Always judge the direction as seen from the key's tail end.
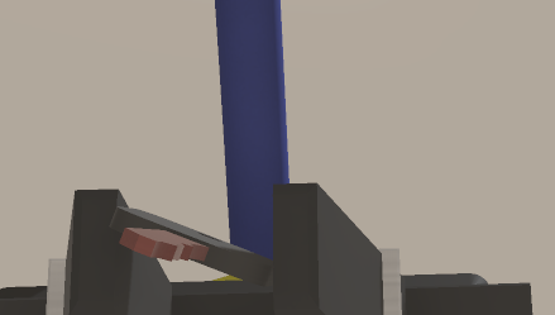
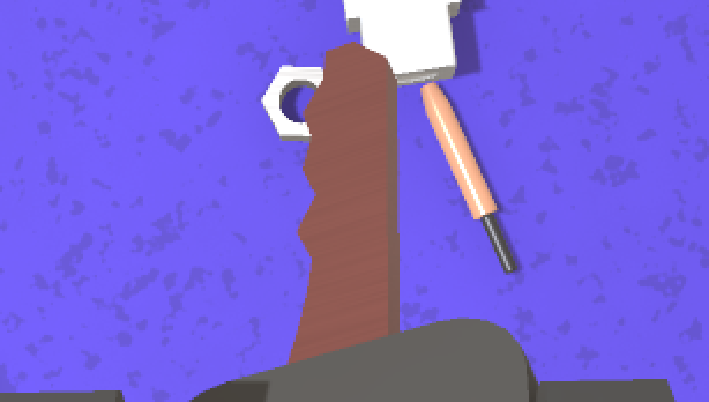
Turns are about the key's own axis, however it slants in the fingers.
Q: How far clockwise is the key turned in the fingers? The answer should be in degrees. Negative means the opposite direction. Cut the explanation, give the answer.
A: -23
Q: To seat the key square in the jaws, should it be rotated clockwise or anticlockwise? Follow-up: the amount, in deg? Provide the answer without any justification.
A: Clockwise, 23 degrees
